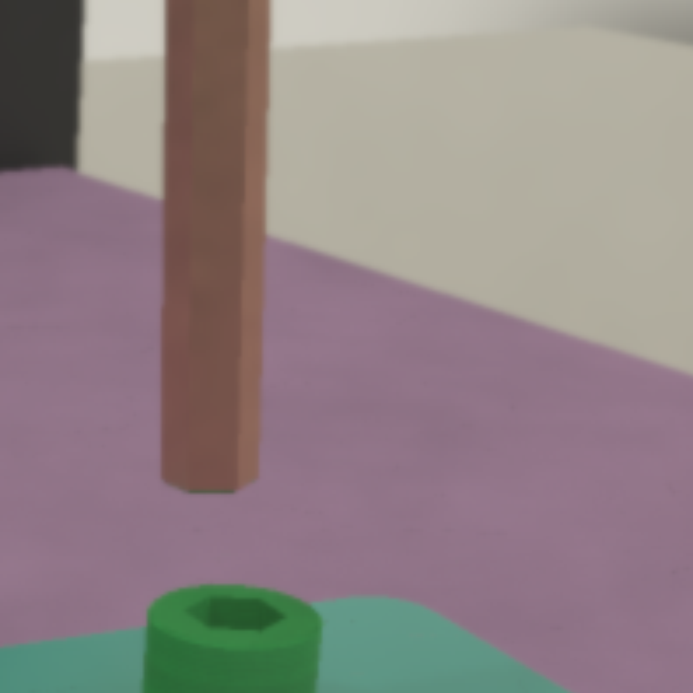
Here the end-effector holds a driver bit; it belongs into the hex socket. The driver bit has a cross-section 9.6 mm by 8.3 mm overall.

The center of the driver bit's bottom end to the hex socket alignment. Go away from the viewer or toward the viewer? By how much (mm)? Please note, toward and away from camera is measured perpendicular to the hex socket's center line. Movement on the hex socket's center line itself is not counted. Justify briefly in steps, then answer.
Bottom at (209, 483), hex socket at (235, 613)
Gap along the axis ≈ 14.0 mm
Pushed straight in, it lands at (199, 617)
Its miss has a component of 6.4 px toward the viewer
Scale that way ≈ 3.53 px/mm
Offset = 6.4 / 3.53 = 1.8 mm
Final answer: 1.8 mm away
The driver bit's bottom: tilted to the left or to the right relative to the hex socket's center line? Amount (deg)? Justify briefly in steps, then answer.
Bottom at (209, 483)
30 mm back along its center line: (215, 169)
If it were straight, that would be at (233, 171)
The difference has a component of 18.4 px to the left
At about 10.85 px/mm, that's 18.4 / 10.85 = 1.7 mm
Its top leans asin(1.7 / 30) = 3° that way, so its bottom points to the right
Final answer: 3° right
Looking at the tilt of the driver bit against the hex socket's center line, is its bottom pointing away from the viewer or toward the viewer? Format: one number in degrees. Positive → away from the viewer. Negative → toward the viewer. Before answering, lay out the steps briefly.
Bottom at (209, 483)
30 mm back along its center line: (215, 169)
If it were straight, that would be at (233, 171)
The difference has a component of 2.2 px away from the viewer
At about 2.07 px/mm, that's 2.2 / 2.07 = 1.1 mm
Its top leans asin(1.1 / 30) = 2° that way, so its bottom points toward the viewer
Final answer: -2
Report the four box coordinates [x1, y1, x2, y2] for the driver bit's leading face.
[169, 473, 249, 494]
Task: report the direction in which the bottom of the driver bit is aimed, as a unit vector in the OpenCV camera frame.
[0.03, 0.92, 0.40]
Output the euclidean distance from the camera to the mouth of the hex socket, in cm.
24.6 cm
